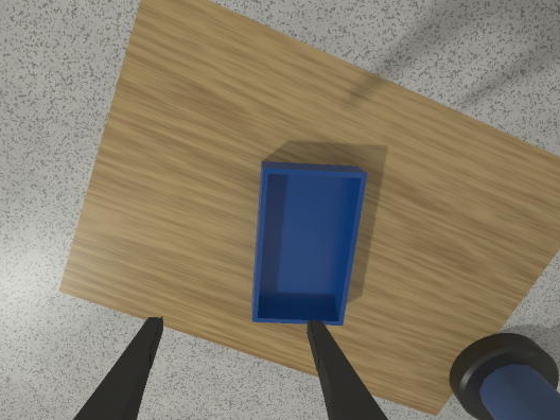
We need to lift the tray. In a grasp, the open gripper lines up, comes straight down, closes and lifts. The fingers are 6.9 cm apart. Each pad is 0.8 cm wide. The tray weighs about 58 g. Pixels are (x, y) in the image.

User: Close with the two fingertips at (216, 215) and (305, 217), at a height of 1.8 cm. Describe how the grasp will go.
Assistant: It's held firmly, and lifts cleanly.
